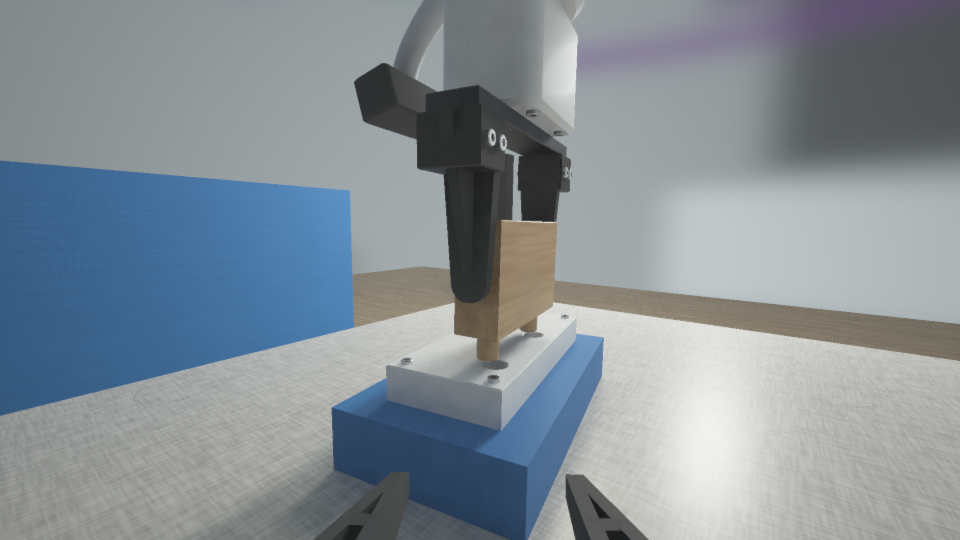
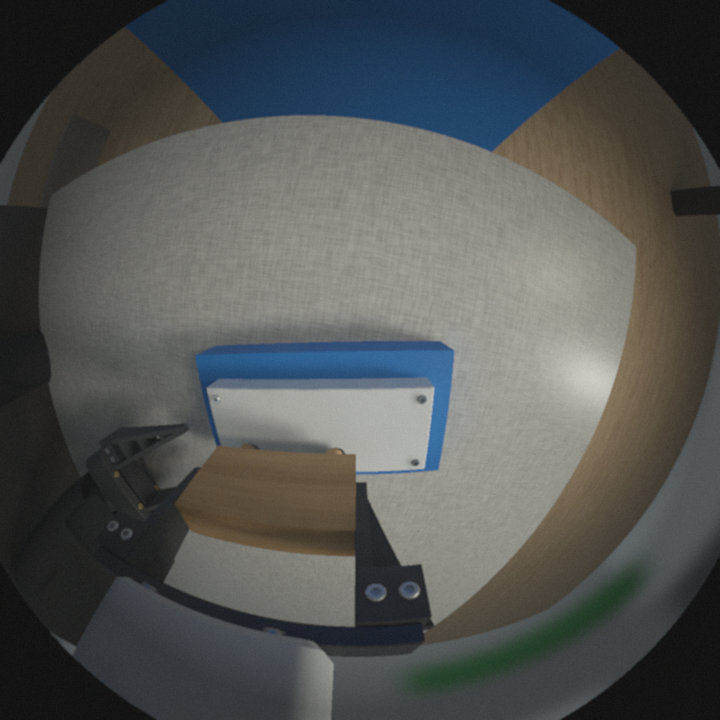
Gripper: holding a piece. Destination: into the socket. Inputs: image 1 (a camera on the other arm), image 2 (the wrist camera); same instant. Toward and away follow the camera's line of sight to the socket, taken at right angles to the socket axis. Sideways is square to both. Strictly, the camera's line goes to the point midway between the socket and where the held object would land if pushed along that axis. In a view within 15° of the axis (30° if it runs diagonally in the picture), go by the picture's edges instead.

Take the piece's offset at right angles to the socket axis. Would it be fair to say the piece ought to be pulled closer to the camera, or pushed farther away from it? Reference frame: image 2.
pushed
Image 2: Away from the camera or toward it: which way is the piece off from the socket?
toward
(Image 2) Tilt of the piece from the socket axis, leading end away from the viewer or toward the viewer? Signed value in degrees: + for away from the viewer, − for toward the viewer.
-1
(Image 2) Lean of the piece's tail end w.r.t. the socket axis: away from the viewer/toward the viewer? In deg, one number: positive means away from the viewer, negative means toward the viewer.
+1
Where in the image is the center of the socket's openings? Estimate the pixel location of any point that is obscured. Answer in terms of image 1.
(516, 347)
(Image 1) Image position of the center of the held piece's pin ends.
(510, 342)
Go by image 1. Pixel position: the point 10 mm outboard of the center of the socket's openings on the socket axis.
(516, 325)
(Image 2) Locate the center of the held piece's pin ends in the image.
(289, 452)
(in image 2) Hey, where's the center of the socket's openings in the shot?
(292, 454)
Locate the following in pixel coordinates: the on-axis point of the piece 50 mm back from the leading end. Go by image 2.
(261, 531)
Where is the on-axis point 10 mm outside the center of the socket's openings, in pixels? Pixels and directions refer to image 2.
(287, 466)
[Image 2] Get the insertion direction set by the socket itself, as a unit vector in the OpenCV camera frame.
[0.00, -0.28, 0.96]
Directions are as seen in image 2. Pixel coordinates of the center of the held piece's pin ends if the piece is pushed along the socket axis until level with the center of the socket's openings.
(290, 450)
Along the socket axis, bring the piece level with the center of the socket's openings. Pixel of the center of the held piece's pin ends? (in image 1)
(510, 347)
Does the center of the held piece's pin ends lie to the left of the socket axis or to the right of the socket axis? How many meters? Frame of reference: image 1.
Left, 0.0027 m
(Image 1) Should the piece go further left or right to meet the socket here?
right
